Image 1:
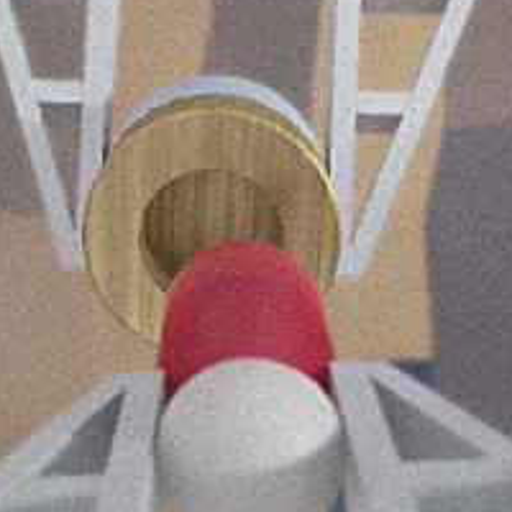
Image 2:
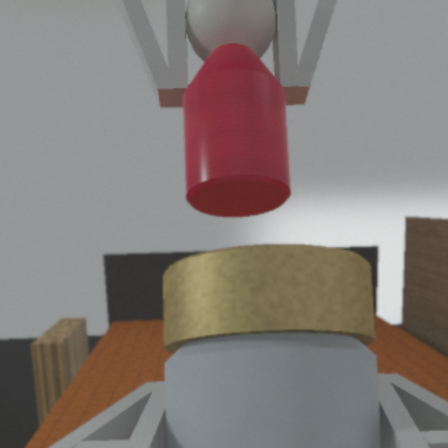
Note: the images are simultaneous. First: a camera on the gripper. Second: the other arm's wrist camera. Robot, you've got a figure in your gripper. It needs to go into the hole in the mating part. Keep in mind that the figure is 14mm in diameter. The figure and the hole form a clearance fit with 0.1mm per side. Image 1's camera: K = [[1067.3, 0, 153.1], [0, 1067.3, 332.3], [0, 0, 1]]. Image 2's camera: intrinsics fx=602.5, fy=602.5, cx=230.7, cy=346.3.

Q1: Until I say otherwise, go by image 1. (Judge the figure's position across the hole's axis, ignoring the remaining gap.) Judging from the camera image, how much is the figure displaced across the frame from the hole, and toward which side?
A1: 3.2 mm toward the right
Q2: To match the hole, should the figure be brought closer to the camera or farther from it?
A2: Closer
